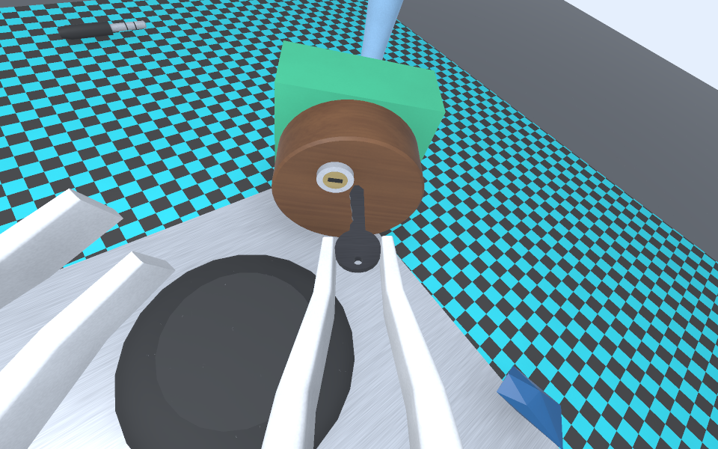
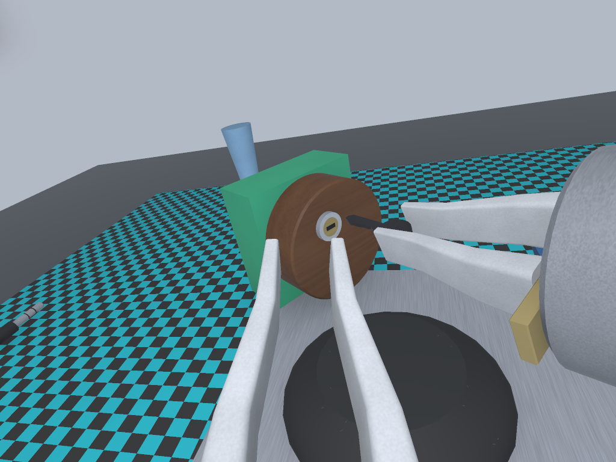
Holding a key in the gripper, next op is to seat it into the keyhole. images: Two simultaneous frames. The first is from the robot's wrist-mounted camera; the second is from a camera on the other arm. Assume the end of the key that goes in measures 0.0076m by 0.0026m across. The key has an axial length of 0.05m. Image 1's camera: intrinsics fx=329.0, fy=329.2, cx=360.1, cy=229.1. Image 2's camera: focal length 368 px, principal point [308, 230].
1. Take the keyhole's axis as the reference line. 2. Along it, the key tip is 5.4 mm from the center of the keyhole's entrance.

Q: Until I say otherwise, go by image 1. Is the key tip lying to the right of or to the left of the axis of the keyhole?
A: Right

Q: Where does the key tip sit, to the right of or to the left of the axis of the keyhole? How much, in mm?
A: Right, 11 mm

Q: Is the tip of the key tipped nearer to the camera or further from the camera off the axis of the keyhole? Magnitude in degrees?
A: 0.0°

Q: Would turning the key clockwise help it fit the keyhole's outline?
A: Yes.

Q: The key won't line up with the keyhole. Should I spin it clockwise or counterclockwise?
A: Spin it 11.8° clockwise.

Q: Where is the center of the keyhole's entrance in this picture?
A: [335, 180]

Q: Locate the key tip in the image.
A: [356, 186]

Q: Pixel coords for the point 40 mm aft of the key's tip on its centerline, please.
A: [357, 251]

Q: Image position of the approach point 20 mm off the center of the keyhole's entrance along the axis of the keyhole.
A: [334, 209]

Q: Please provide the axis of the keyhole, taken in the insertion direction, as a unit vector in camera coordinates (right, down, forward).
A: [-0.02, -0.83, 0.56]

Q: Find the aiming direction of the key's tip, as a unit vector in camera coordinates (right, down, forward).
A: [-0.02, -0.83, 0.56]

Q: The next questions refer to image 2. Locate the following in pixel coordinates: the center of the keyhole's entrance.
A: [330, 226]

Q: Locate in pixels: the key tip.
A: [347, 218]

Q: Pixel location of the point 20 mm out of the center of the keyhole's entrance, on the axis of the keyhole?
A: [352, 234]

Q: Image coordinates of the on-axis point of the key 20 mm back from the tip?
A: [369, 225]

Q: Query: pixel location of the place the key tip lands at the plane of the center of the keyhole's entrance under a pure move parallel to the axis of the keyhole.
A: [341, 216]

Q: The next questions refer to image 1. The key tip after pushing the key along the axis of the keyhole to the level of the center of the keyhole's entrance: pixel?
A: [356, 179]
